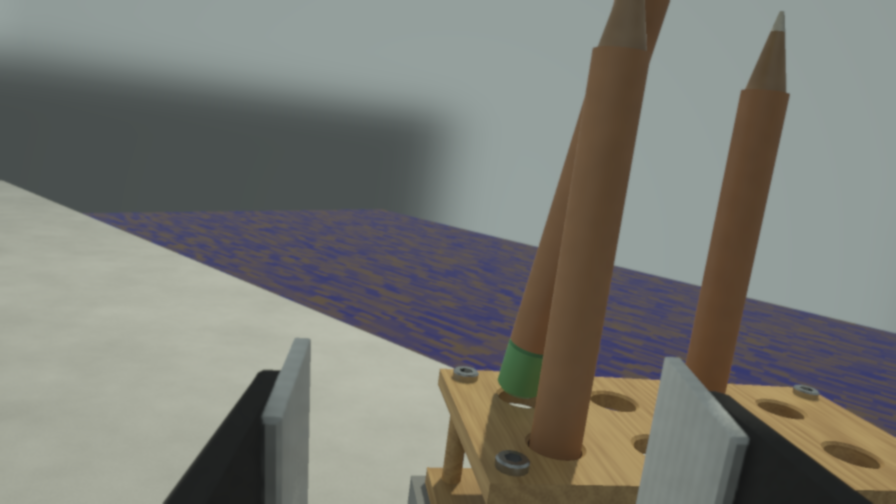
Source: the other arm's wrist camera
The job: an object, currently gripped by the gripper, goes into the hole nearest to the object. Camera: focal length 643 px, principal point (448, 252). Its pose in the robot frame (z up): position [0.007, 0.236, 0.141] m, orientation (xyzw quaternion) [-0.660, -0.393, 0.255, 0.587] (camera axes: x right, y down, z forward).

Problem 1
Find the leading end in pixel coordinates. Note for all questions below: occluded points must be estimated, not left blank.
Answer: (517, 389)
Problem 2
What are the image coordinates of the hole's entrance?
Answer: (522, 396)
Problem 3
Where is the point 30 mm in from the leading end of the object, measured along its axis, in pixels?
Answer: (555, 272)
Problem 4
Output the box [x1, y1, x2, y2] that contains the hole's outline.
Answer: [499, 387, 545, 406]
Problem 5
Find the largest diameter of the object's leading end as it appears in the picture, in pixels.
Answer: 36 px
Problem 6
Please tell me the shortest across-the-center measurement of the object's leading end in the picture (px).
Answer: 16 px
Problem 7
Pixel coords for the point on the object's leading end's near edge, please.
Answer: (515, 397)
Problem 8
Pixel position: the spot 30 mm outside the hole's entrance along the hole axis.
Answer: (541, 273)
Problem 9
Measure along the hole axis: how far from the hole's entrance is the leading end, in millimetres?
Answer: 2 mm
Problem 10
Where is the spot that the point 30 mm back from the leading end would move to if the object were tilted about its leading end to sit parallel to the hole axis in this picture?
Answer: (536, 264)
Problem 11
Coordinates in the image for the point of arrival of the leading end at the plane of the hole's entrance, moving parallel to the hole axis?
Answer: (516, 396)
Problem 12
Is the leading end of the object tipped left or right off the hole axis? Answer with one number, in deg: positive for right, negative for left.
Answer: -8
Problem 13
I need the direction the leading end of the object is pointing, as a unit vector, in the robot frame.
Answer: [-0.17, -0.04, -0.99]
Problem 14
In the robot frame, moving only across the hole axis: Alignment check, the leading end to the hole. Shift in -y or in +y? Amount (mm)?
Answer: +y, 1 mm
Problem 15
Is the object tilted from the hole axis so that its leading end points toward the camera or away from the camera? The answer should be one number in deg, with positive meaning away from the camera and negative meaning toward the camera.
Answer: 5
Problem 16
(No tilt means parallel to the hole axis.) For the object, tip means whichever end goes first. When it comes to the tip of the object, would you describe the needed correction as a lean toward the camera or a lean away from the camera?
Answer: Toward
